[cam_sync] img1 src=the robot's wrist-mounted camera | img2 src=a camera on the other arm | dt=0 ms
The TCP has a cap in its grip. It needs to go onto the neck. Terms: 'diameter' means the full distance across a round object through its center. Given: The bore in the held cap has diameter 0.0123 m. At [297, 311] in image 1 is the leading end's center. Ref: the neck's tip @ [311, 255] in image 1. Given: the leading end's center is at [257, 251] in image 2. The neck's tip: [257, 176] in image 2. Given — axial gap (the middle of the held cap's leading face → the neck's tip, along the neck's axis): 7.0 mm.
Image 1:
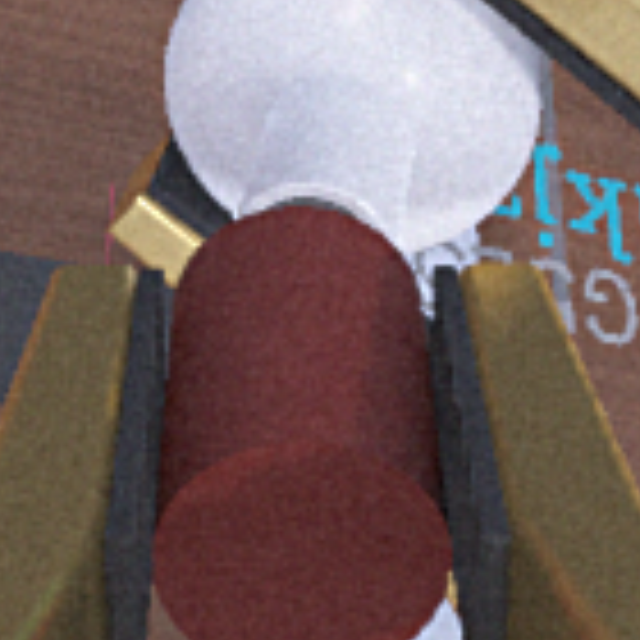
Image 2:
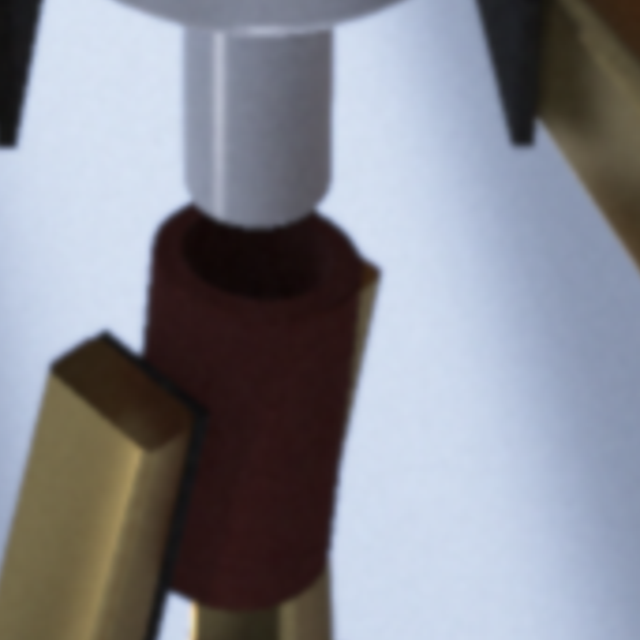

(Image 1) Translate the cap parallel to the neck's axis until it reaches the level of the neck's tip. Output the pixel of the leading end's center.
[311, 255]
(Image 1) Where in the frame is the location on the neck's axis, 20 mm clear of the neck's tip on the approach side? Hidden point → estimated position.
[267, 432]
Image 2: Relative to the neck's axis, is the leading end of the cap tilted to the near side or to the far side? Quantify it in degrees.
6.7° to the far side
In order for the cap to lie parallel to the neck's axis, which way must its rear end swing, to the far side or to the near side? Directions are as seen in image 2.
Far side
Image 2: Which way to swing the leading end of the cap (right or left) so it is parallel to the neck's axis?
Left
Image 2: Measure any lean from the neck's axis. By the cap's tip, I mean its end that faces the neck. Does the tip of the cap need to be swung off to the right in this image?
No.
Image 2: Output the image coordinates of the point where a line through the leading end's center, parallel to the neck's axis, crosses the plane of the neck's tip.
[257, 176]
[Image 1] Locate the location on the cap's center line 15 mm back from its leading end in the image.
[299, 454]
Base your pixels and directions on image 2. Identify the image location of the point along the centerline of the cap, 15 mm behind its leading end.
[240, 420]
